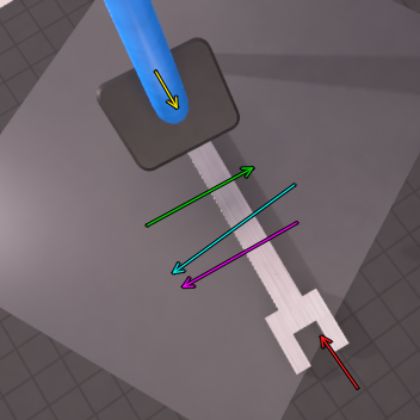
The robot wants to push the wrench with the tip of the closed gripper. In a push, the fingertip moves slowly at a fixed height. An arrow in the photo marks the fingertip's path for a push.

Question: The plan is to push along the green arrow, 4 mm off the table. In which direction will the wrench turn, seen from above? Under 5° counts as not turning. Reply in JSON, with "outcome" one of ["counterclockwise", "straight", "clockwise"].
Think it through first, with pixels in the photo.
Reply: The push goes from (147, 225) to (252, 168).
In the photo, it goes mostly right.
The center of mass is at (249, 233).
The push's line passes above the center of mass.
Pushing right, above the center of mass, turns it clockwise.
Answer: {"outcome": "clockwise"}
